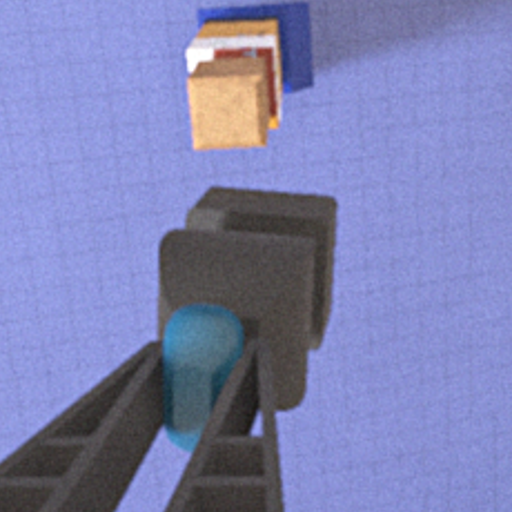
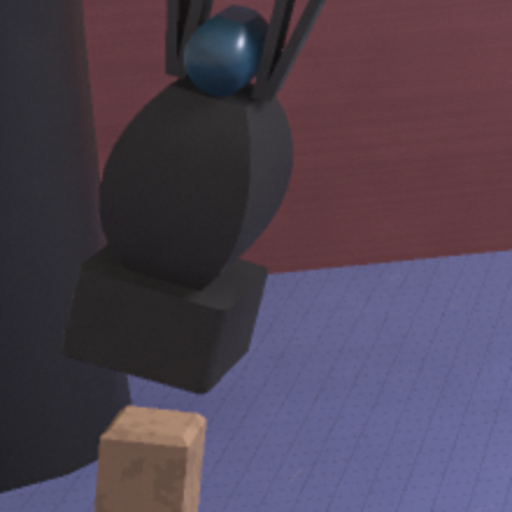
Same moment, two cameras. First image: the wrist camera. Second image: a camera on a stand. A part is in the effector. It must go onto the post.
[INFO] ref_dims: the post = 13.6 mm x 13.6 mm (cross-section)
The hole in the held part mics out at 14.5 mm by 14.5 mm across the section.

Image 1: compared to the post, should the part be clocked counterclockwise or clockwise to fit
counterclockwise
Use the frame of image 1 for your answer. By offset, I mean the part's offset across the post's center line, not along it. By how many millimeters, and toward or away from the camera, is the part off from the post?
25.2 mm away from the camera.
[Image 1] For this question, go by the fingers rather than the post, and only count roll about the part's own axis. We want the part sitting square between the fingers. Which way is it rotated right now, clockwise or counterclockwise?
Right now it's rotated clockwise, by 5.7°.
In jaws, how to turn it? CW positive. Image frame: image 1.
-5.7°
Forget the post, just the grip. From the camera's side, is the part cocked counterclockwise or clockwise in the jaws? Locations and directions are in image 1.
clockwise
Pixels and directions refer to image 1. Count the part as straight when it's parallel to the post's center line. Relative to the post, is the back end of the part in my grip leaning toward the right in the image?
No
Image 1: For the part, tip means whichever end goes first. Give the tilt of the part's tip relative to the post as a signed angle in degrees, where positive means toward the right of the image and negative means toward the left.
+8.4°
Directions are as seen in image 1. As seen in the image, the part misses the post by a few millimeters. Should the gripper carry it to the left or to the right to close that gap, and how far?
To the left, 11.7 mm
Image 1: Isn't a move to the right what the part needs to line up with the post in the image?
No
